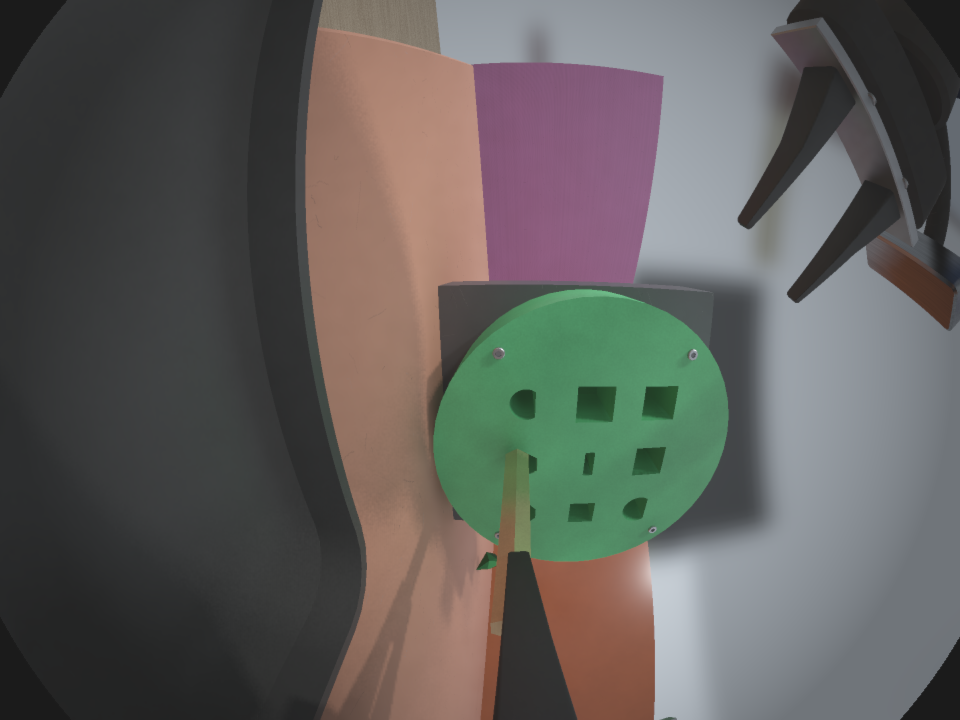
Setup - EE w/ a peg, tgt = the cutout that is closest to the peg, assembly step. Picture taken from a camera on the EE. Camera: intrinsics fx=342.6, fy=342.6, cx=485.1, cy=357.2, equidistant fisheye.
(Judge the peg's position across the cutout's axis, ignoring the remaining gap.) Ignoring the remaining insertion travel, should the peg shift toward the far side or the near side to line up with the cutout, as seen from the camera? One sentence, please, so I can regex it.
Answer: It should shift toward the far side.
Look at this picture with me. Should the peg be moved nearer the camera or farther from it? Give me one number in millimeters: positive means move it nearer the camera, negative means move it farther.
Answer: -4 mm
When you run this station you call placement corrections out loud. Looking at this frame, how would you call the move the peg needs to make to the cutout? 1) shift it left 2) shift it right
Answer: 2
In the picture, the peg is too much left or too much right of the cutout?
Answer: Too much left
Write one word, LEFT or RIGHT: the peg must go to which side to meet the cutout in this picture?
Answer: RIGHT
